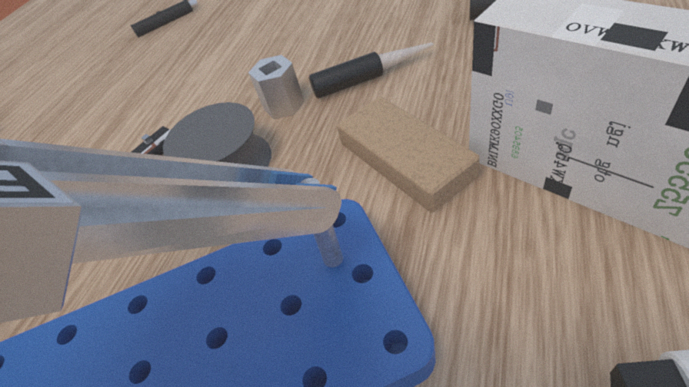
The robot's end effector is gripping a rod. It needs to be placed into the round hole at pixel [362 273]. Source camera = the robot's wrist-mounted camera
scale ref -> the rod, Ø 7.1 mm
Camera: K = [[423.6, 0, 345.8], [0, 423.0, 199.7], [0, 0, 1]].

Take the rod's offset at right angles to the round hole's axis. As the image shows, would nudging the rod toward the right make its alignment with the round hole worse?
No
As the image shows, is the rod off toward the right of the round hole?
No
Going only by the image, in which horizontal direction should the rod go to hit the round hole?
Rightward
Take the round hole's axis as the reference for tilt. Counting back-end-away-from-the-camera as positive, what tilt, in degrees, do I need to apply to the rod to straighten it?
-6.7 degrees
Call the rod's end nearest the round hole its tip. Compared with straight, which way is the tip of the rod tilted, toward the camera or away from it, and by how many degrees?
Toward the camera, 6.7°
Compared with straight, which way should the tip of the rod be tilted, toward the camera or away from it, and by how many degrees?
Away from the camera, 6.7°
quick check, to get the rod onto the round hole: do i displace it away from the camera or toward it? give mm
toward the camera, 8.8 mm
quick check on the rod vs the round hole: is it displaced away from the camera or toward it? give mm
away from the camera, 8.8 mm
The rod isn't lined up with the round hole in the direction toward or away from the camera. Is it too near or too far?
Too far
